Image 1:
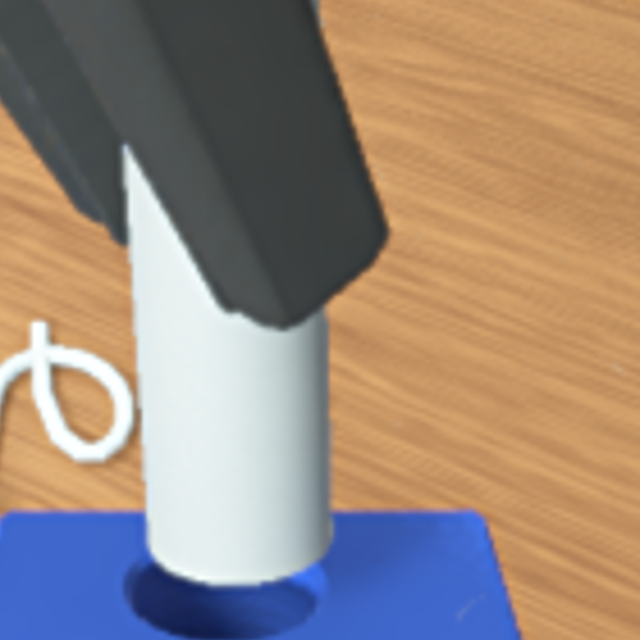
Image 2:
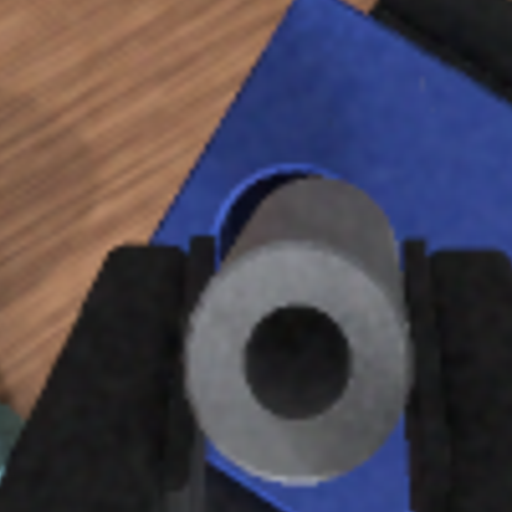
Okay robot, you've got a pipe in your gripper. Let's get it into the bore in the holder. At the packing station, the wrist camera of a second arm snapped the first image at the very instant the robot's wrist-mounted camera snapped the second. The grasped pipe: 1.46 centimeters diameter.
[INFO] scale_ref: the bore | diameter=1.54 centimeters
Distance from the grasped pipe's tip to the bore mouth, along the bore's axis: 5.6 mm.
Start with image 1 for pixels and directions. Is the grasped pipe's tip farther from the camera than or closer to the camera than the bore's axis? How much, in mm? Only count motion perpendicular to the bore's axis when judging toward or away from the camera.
2 mm closer
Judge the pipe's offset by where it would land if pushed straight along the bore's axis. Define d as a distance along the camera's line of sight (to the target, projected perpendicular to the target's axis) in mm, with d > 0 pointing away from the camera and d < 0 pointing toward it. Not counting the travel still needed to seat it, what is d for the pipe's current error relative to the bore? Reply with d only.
-2
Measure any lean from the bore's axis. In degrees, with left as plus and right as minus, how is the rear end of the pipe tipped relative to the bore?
+2°
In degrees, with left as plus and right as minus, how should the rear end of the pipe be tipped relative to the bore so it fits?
-2°
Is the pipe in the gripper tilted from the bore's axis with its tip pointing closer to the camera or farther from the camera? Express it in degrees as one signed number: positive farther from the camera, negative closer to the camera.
-1
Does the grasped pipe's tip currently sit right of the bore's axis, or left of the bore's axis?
right
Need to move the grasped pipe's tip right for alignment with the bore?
no
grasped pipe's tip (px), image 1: x=240, y=535
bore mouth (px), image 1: x=225, y=583
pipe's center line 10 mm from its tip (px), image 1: x=235, y=420
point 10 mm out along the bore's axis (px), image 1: x=224, y=474
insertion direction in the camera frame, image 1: [0.00, 0.95, 0.30]
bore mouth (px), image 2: x=295, y=252
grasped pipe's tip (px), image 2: x=319, y=257
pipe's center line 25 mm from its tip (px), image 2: x=311, y=297
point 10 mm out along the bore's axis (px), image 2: x=294, y=263
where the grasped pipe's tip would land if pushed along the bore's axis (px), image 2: x=319, y=252
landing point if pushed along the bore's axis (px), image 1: x=240, y=596
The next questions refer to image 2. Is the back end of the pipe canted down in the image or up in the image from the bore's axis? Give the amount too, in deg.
1 degree down
